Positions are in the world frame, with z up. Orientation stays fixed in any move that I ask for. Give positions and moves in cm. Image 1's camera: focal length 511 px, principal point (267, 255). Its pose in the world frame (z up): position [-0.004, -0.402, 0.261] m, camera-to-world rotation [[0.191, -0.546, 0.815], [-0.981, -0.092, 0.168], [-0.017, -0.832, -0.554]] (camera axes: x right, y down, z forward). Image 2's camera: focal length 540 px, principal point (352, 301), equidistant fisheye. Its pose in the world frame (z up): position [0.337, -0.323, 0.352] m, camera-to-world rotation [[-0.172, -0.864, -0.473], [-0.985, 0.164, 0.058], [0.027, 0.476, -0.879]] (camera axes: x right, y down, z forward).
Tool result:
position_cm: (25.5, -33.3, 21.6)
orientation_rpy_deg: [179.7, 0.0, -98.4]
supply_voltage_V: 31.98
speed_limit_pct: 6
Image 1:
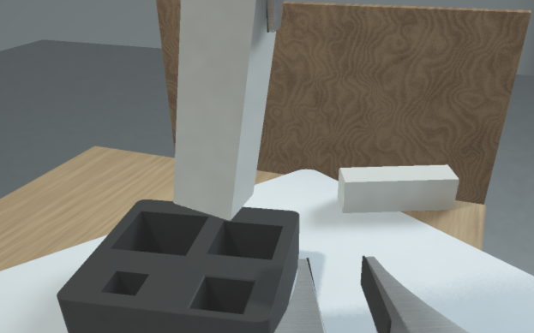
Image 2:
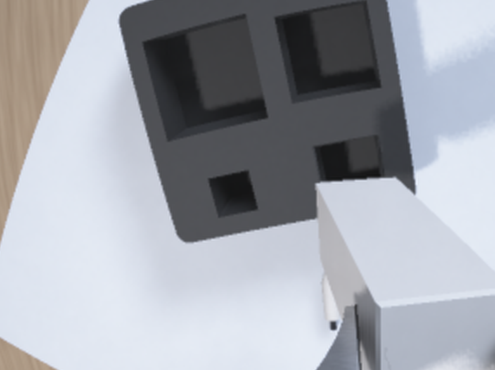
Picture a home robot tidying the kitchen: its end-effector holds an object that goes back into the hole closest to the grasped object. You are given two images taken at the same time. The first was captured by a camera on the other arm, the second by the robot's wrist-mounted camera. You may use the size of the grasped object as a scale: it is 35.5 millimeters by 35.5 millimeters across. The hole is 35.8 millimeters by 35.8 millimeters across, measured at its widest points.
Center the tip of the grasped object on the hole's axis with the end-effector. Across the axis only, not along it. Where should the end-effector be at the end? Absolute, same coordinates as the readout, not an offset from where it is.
(25.8, -33.3, 21.6)
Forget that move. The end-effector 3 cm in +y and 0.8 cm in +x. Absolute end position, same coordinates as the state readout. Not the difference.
(26.3, -30.3, 21.6)
